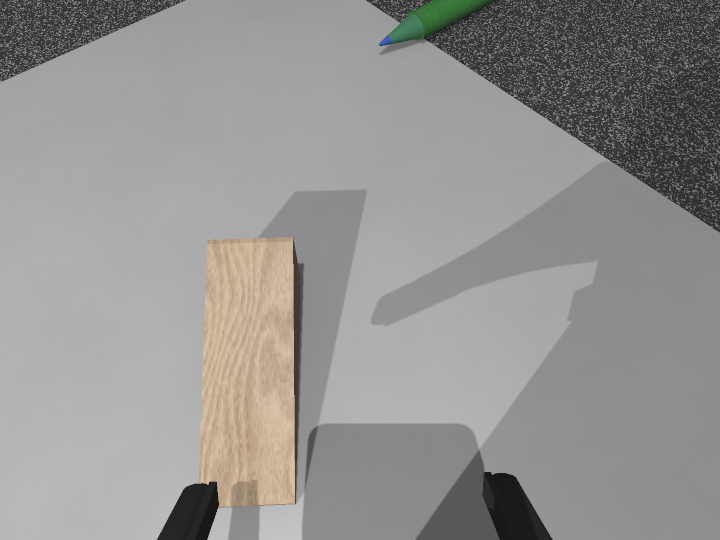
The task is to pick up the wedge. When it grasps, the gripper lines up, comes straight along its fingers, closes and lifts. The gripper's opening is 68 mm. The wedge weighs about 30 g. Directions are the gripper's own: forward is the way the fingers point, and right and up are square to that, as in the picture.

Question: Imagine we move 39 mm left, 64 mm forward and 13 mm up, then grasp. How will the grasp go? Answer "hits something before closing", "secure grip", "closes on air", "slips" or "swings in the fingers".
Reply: secure grip

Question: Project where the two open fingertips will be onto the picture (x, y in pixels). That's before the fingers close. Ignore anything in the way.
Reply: (151, 349) and (335, 345)

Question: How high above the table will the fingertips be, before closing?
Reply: 15 mm
